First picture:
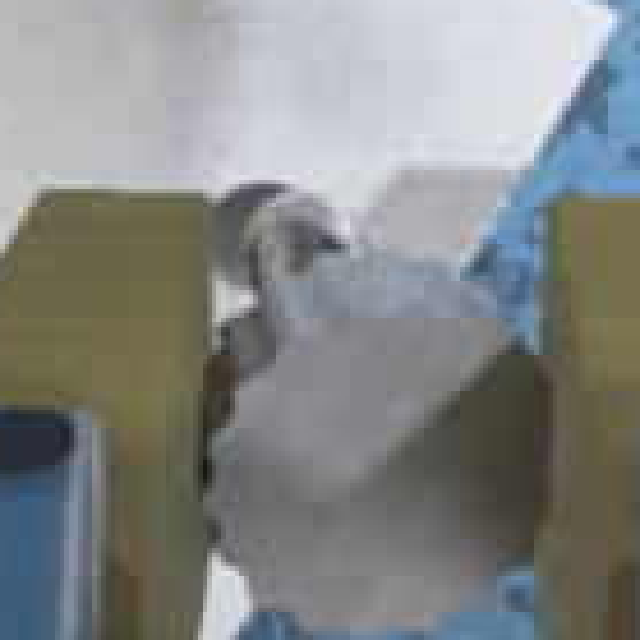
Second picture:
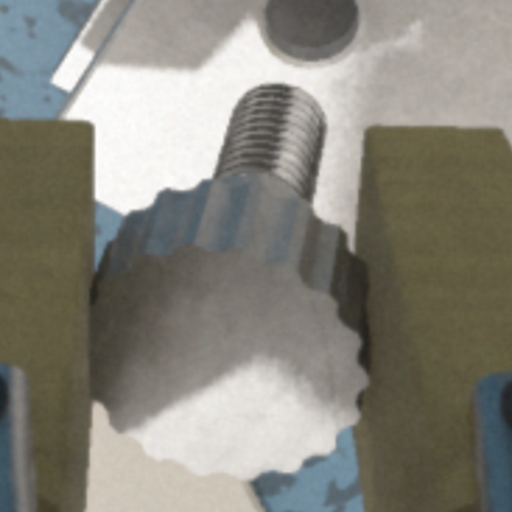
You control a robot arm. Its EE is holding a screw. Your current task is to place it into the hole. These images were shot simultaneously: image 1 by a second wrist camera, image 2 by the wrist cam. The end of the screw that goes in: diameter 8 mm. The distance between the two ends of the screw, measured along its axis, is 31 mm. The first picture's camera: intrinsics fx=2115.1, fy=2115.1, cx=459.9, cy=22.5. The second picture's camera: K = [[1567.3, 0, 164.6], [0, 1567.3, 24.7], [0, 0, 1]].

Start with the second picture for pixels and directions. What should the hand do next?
Tilt the screw's rear end 7° right, pivoting on its leading end. Shift the screw 2.9 mm right and 4.0 mm to the near side. Then push it straight in.
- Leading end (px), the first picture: (301, 244)
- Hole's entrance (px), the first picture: (261, 241)
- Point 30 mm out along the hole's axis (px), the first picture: (262, 458)
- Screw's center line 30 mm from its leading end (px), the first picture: (386, 468)
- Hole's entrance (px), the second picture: (311, 21)
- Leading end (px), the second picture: (279, 121)
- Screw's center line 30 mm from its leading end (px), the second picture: (220, 359)
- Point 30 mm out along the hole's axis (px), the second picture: (320, 217)
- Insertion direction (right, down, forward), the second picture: [0.06, -0.45, 0.89]
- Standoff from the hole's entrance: 10.0 mm
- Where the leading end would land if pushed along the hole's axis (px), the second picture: (279, 63)
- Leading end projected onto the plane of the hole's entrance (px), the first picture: (298, 185)

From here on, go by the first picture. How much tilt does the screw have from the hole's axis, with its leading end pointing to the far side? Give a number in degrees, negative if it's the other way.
1

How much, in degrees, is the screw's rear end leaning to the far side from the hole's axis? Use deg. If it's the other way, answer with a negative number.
-1

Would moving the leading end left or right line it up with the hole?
Left

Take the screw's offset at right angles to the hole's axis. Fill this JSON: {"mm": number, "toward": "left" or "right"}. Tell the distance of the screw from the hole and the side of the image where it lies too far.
{"mm": 2.7, "toward": "right"}

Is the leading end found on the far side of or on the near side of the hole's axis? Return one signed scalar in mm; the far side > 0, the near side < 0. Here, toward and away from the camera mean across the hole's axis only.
-4.1

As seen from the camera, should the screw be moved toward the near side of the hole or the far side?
far
